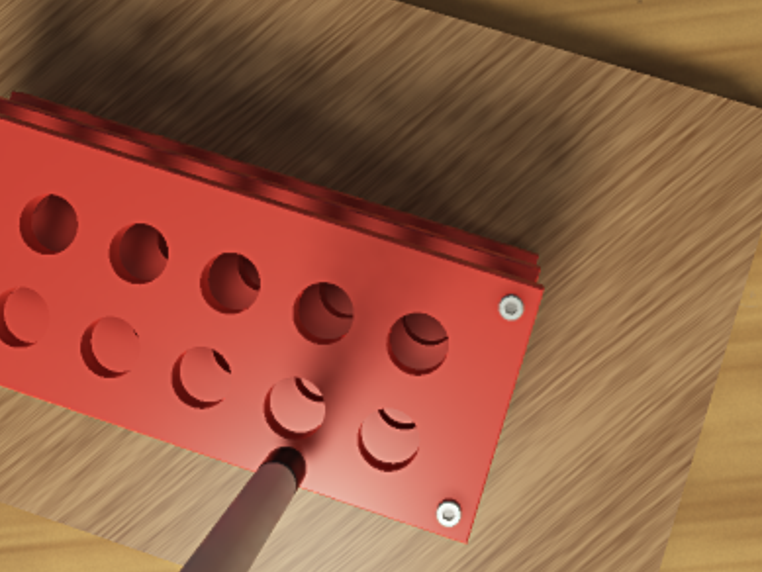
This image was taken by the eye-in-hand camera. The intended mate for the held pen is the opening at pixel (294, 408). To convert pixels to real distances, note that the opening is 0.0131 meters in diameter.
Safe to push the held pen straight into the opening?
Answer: Not yet. Shift the held pen 9.9 mm toward the top of the picture. Then push it straight in.
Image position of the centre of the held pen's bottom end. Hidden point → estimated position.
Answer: [286, 466]
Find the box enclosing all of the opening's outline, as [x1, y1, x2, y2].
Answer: [263, 377, 324, 440]
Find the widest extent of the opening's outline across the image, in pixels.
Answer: 63
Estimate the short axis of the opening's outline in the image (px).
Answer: 61
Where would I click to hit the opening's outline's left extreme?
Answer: [263, 408]
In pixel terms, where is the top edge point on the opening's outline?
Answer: [294, 377]
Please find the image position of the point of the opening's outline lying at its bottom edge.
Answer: [294, 440]
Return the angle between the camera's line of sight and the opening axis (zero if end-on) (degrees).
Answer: 24.1
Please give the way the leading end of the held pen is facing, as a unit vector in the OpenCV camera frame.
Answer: [0.06, 0.02, 1.00]
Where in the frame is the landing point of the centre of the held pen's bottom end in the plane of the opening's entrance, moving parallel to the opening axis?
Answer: [293, 456]
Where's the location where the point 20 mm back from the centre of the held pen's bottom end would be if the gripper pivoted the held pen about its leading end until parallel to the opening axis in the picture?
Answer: [254, 513]
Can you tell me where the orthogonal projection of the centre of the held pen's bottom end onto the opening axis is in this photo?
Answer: [287, 416]
